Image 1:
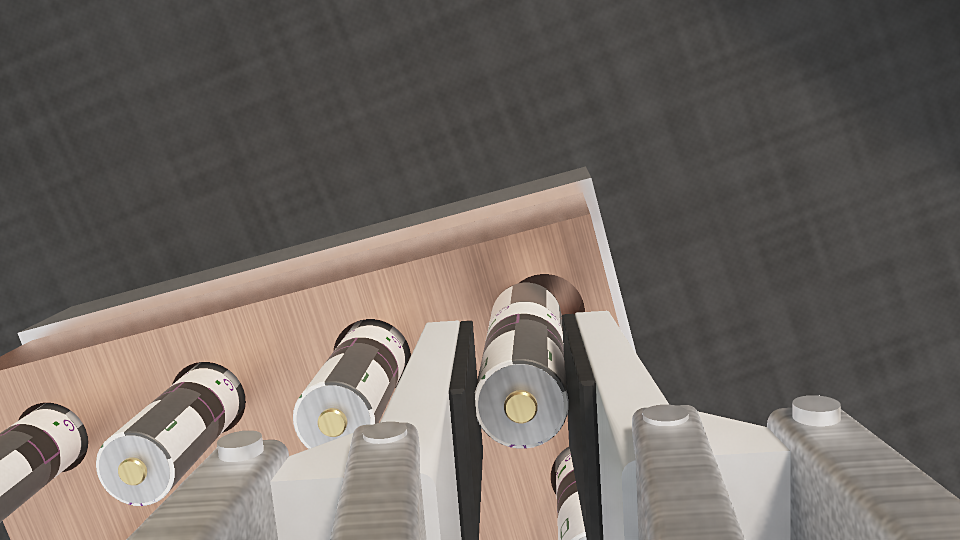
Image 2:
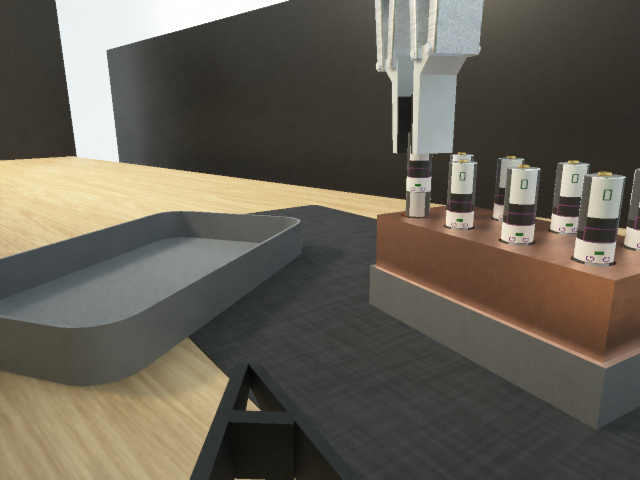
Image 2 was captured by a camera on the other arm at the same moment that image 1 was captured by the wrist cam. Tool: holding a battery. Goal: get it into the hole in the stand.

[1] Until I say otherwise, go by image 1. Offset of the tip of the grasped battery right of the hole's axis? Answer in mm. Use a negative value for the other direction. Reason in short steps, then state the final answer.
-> Leading end at (526, 315), hole at (544, 313)
Gap along the axis ≈ 0.1 mm
Pushed straight in, it lands at (526, 315)
Its miss has a component of 18.0 px left
Scale that way ≈ 4.88 px/mm
Offset = 18.0 / 4.88 = 3.7 mm
So: -3.7
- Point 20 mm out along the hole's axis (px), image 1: (544, 342)
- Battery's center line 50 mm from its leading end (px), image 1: (520, 405)
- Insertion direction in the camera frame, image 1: [0.07, -0.22, 0.97]
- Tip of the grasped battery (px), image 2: (417, 216)
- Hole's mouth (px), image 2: (413, 215)
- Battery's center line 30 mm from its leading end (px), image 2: (419, 166)
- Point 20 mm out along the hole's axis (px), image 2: (415, 182)
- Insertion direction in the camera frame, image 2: [0.01, 0.97, 0.25]
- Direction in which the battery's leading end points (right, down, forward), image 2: [0.01, 0.97, 0.25]
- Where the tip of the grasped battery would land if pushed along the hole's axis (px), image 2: (417, 216)
